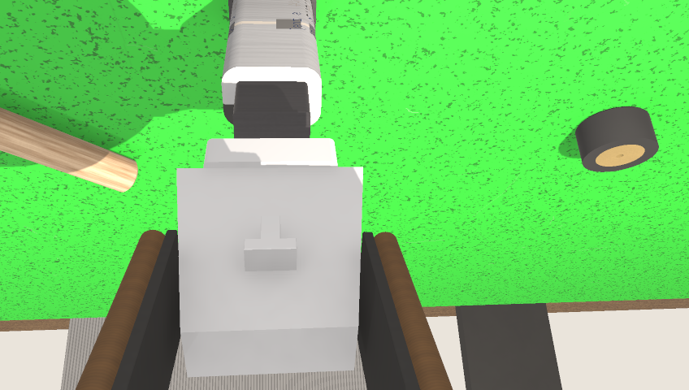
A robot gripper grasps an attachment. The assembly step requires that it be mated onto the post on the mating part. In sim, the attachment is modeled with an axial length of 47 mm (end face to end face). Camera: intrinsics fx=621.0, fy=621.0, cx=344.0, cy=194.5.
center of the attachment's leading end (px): [272, 172]
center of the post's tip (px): [272, 130]
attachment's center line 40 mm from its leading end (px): [271, 316]
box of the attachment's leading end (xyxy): [206, 137, 334, 205]
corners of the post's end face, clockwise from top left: [232, 111], [310, 111], [309, 148], [234, 148]
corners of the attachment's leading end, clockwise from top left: [206, 137], [334, 137], [331, 203], [213, 205]
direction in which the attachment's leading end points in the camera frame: [-0.09, -0.61, 0.79]
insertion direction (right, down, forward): [-0.09, -0.61, 0.79]
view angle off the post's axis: 31°
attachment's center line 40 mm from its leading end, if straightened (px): [271, 316]
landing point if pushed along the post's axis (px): [272, 104]
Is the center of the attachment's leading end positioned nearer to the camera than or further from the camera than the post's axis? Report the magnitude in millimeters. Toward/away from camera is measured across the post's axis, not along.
nearer, 7.7 mm
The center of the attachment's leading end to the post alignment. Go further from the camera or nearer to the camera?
further
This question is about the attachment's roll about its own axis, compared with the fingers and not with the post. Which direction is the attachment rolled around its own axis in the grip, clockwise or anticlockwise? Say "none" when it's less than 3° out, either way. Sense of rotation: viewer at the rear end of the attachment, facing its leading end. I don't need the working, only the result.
none
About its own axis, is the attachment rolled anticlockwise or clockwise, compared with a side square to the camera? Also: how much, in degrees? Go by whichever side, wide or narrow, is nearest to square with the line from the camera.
anticlockwise, 1°
